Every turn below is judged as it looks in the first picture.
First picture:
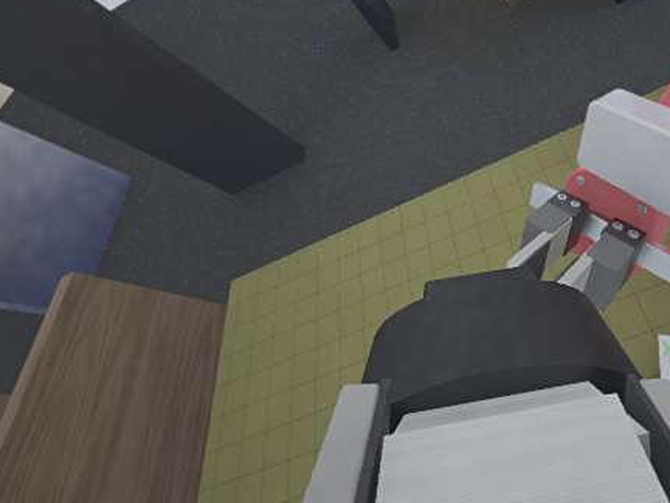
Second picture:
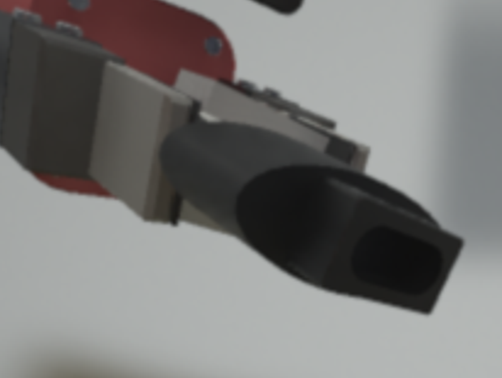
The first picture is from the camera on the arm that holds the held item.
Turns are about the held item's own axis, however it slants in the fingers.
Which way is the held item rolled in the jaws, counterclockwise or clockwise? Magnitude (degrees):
10 deg counterclockwise
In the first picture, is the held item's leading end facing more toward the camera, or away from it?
away
